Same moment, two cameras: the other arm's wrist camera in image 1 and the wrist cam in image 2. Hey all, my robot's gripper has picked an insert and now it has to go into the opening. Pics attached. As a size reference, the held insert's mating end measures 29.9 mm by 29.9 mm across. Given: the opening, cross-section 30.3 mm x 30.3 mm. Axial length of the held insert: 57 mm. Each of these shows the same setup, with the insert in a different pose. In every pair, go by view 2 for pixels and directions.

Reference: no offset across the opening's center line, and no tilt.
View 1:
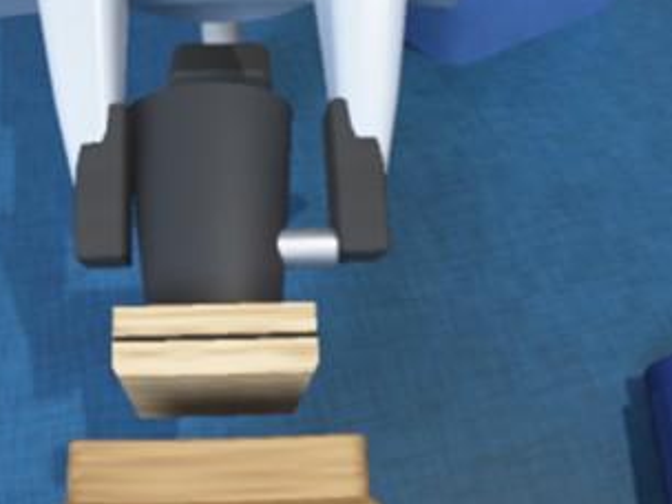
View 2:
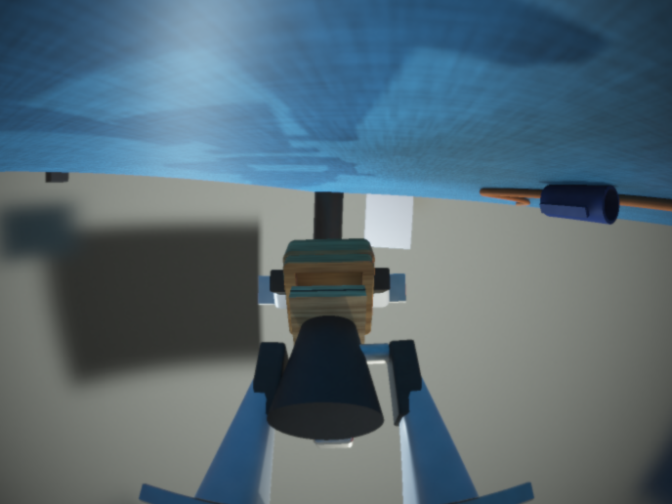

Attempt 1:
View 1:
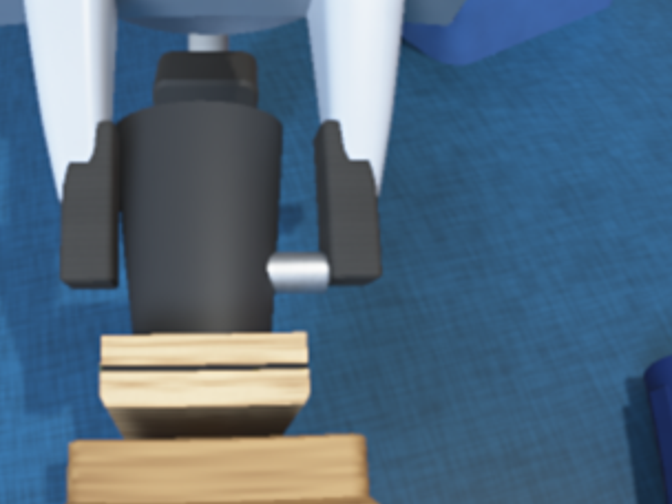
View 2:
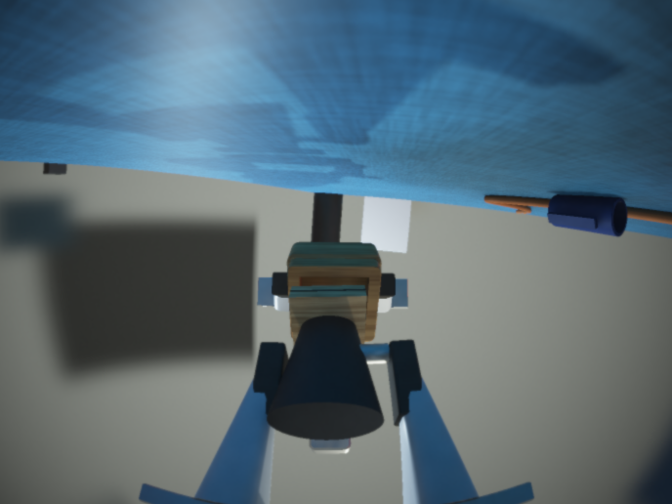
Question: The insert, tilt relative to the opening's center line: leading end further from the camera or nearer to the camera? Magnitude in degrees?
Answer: 0 deg
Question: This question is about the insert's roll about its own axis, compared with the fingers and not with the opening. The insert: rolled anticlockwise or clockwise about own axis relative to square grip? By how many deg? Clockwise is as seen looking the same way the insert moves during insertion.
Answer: 0 deg
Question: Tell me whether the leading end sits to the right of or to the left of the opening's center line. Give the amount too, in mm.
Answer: Left, 2 mm
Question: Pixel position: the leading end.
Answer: [328, 314]
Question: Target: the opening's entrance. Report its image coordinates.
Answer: [333, 307]

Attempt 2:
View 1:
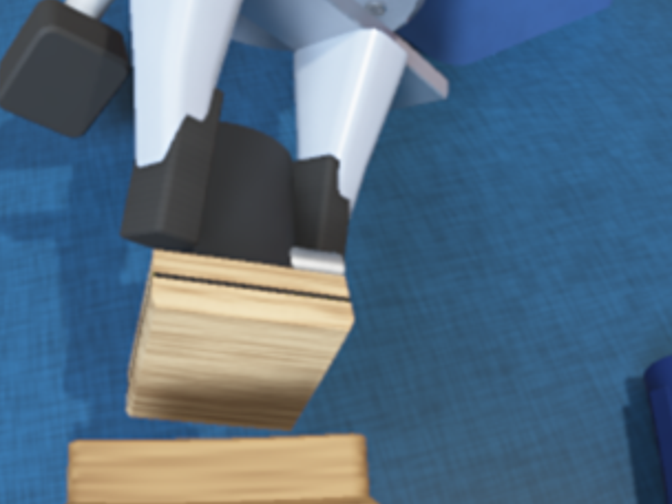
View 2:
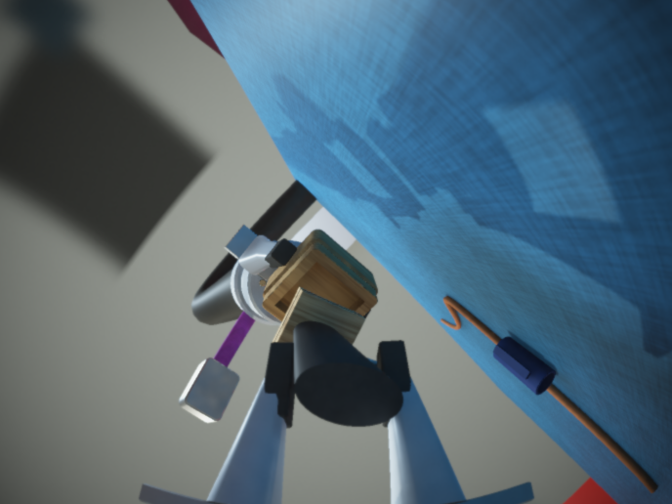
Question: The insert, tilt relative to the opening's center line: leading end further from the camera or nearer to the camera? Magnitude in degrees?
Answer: Further, 16 deg
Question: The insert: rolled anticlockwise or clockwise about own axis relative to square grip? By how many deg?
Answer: Clockwise, 28 deg
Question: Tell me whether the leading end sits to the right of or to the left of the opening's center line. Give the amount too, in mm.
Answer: Left, 2 mm
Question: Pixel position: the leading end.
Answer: [314, 329]
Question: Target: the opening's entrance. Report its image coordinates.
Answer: [319, 304]

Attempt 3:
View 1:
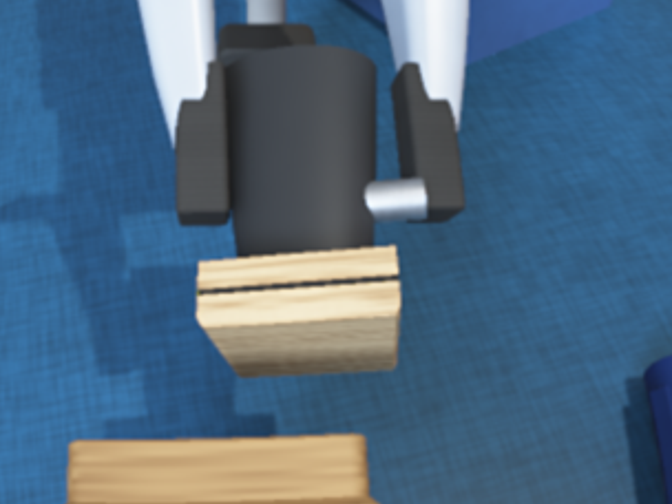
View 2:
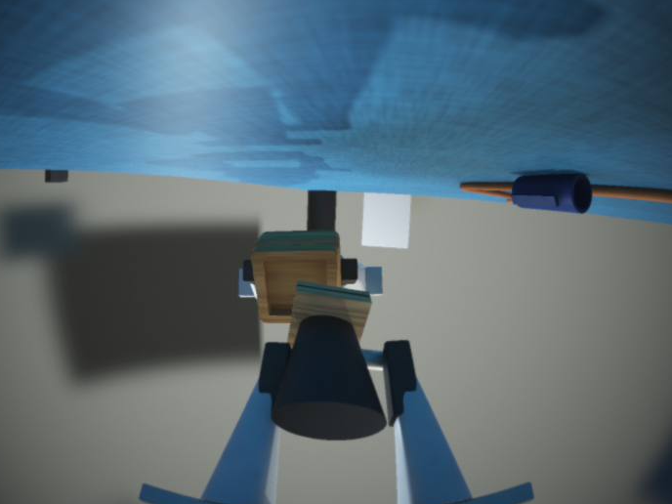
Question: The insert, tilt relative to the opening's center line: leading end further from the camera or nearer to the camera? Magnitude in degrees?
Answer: 0 deg
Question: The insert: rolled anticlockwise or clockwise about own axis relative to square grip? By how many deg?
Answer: Clockwise, 13 deg
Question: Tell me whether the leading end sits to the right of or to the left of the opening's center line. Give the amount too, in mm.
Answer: Right, 15 mm
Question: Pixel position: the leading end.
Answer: [326, 314]
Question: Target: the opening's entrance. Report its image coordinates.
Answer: [295, 289]

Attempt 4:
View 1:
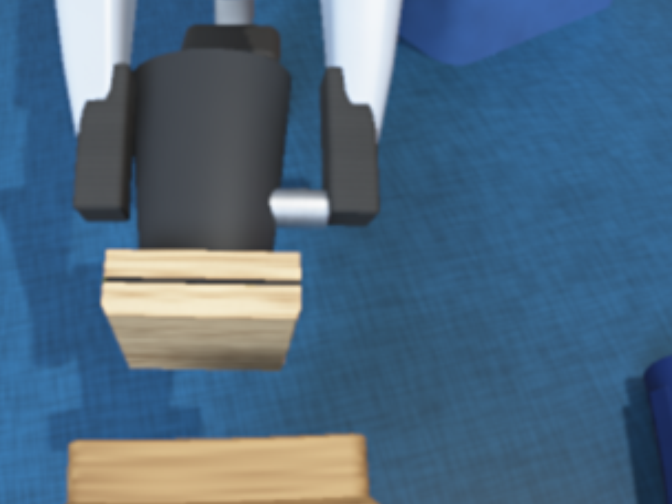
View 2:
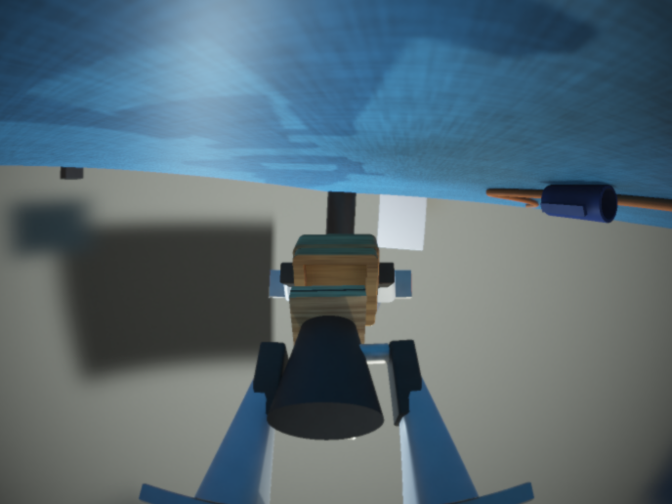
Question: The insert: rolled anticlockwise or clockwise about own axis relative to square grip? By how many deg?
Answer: 0 deg
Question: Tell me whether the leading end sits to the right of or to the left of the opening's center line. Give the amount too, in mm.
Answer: Left, 2 mm
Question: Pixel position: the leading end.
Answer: [328, 314]
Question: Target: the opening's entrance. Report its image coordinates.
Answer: [335, 292]
